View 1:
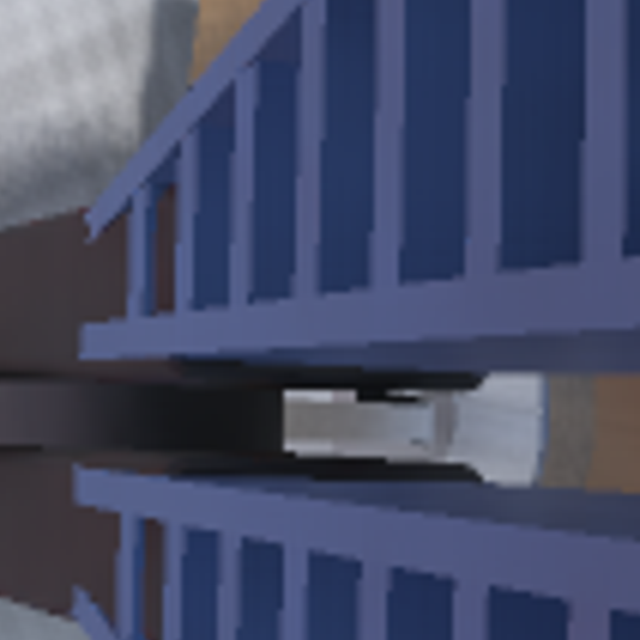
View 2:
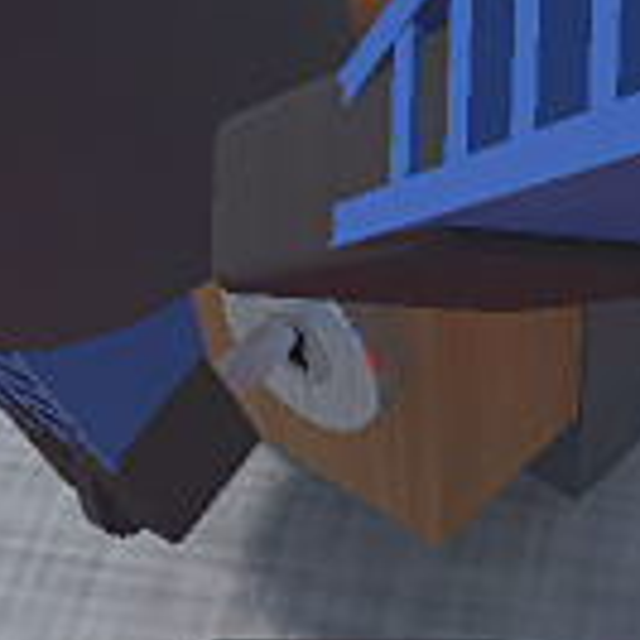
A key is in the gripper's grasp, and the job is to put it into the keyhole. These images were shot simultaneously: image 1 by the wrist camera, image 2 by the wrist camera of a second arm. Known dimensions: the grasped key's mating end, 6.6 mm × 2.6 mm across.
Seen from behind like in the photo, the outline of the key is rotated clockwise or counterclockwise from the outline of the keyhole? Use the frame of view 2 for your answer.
counterclockwise

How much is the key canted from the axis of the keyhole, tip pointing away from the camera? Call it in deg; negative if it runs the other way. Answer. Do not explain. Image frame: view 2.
+0.2

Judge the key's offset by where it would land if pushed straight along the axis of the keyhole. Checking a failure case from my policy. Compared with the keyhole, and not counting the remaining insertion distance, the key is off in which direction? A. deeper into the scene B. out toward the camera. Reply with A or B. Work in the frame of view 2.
B

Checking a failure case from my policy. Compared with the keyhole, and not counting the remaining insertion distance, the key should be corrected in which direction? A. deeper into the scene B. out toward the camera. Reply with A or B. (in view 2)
A
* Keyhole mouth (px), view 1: (390, 415)
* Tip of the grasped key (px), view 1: (420, 423)
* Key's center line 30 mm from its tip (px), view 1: (98, 414)
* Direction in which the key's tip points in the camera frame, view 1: [0.75, 0.02, 0.66]
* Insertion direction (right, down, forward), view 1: [0.75, 0.03, 0.66]
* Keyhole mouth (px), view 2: (297, 347)
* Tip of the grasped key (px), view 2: (288, 331)
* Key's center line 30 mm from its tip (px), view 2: (135, 458)
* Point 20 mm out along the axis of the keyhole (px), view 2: (198, 429)
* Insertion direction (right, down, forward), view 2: [0.63, -0.59, 0.50]
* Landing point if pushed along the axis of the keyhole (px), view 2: (295, 325)
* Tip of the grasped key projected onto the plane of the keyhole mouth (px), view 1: (433, 424)
